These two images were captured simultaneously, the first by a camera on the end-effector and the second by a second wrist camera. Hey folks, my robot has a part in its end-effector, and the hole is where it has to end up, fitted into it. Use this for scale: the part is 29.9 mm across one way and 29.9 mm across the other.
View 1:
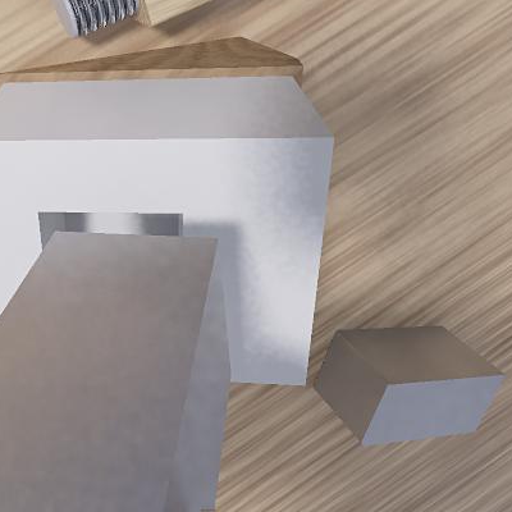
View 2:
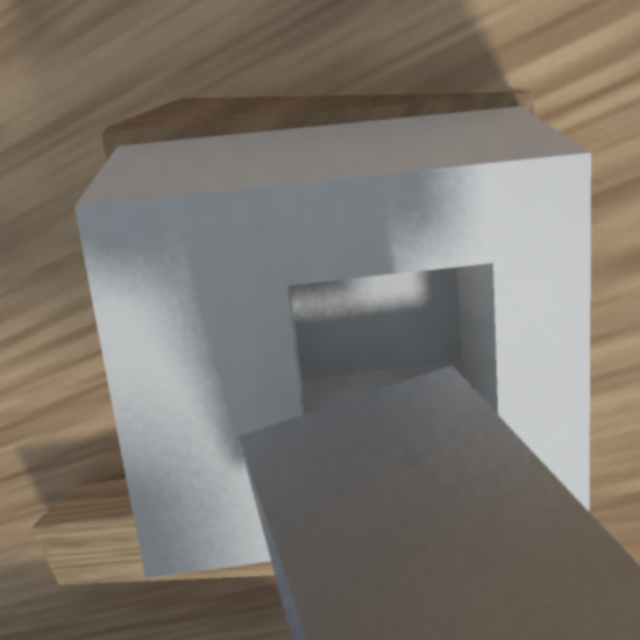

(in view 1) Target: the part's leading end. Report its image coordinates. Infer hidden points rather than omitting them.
(144, 299)

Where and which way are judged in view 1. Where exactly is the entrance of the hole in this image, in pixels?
(112, 272)

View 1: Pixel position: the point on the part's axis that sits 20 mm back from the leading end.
(115, 381)

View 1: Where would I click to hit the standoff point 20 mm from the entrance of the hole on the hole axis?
(105, 336)

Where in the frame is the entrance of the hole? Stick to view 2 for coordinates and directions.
(398, 367)

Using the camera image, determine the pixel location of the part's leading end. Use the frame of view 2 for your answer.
(365, 489)

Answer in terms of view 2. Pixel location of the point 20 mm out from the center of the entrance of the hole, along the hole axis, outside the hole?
(419, 436)

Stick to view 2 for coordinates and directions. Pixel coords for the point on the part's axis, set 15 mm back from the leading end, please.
(403, 557)

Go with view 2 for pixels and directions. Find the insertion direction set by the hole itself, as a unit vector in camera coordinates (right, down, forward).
[-0.10, -0.30, 0.95]

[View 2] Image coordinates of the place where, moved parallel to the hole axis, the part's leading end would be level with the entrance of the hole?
(353, 419)

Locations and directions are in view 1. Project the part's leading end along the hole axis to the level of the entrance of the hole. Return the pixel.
(146, 242)

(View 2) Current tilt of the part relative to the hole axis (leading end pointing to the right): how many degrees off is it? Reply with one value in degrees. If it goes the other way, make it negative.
-12

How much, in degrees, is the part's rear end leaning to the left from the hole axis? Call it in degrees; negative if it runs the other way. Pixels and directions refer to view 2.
-12

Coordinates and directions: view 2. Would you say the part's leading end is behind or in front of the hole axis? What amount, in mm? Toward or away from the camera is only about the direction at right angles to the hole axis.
7 mm behind

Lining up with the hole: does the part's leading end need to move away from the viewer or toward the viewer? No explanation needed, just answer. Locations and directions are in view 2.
toward

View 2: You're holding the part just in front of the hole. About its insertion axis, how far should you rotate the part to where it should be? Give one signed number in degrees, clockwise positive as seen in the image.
+6°

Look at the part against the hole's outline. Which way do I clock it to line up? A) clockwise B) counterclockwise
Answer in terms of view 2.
A

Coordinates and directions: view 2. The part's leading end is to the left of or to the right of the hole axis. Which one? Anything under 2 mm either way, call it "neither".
left

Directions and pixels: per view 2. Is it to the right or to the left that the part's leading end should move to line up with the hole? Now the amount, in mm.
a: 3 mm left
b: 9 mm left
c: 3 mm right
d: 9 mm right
d
